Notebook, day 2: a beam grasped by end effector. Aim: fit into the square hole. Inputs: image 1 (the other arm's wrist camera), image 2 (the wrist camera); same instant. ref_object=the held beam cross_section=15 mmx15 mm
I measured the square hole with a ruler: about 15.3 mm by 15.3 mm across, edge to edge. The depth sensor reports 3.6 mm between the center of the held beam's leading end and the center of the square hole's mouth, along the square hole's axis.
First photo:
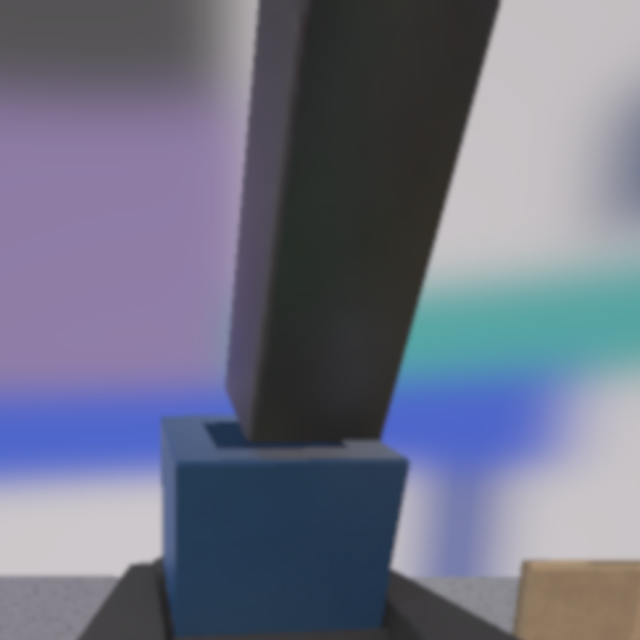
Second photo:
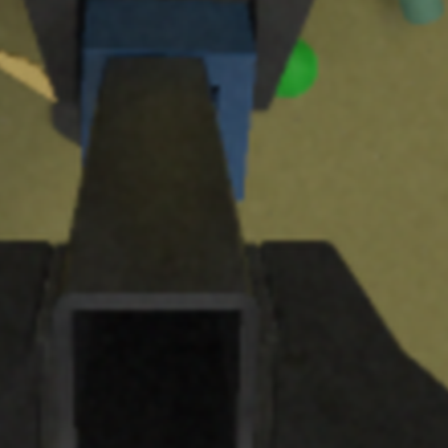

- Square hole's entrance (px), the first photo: [270, 434]
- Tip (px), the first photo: [299, 411]
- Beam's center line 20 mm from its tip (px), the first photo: [336, 197]
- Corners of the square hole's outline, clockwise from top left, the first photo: [201, 422], [313, 421], [349, 447], [217, 449]
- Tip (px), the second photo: [155, 105]
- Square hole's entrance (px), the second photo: [165, 128]
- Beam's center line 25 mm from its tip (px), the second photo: [155, 148]
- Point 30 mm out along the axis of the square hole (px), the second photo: [169, 233]
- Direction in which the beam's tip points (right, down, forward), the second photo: [0.00, -0.38, 0.93]
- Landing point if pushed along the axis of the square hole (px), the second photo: [154, 95]
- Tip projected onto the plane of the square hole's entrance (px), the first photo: [296, 444]

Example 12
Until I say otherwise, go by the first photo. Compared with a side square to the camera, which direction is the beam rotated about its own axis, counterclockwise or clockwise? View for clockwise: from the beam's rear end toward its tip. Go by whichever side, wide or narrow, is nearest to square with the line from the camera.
Counterclockwise

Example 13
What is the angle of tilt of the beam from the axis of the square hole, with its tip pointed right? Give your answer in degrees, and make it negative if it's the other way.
-4.3

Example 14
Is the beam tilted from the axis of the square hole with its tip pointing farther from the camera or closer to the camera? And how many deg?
13.2° farther

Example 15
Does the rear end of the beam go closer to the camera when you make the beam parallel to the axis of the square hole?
No

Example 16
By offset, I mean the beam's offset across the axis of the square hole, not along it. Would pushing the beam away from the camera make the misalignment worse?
No

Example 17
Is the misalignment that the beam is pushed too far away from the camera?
No
